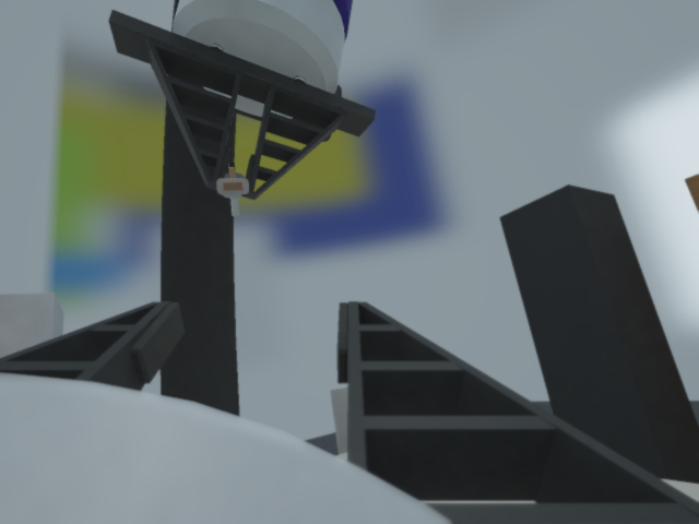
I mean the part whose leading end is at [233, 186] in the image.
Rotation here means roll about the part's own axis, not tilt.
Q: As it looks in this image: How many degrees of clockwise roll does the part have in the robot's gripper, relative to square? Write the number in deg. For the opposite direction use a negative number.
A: -17
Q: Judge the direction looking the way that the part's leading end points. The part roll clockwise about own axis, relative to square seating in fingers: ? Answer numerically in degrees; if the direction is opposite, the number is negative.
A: 17
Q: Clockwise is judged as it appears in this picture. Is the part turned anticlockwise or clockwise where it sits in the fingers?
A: Anticlockwise
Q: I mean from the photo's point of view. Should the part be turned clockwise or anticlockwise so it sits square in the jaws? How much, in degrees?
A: Clockwise, 17°
